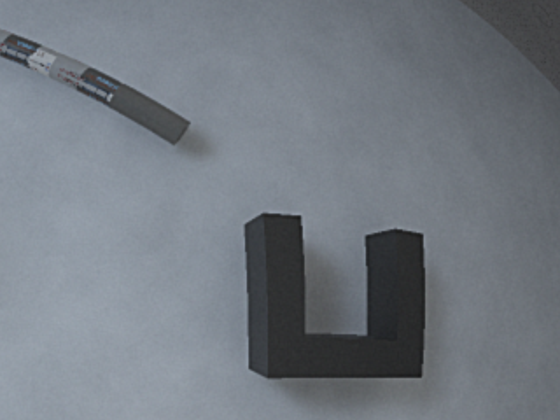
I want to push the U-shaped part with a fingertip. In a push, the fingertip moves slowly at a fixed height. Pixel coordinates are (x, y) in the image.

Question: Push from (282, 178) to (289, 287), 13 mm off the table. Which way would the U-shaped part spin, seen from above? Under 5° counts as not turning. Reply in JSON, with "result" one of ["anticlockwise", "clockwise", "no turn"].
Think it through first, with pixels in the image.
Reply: In the image, it goes mostly down.
The center of mass is at (339, 313).
The push's line passes left of the center of mass.
Pushing down, left of the center of mass, turns it counterclockwise.
Answer: {"result": "anticlockwise"}
